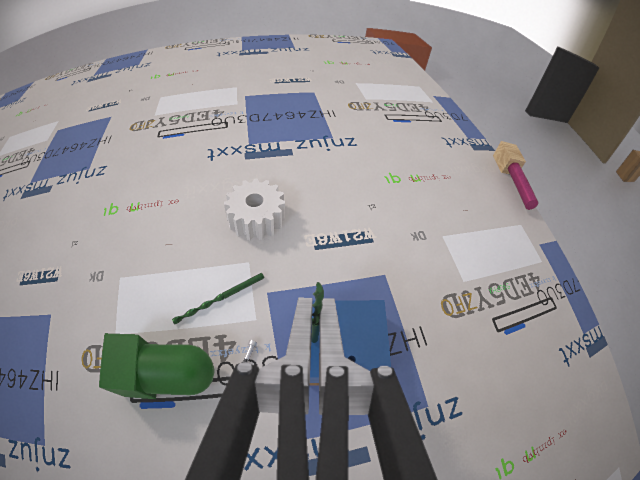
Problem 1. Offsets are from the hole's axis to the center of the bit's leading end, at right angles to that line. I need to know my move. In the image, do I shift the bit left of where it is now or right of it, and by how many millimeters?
Right of it, 22.3 mm
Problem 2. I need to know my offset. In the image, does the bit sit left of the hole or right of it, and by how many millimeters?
Left of it, 22.3 mm
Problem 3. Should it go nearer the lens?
Yes
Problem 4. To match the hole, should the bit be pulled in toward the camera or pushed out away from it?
Pulled in
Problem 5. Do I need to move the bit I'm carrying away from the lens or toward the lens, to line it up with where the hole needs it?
I need to move it toward the lens.
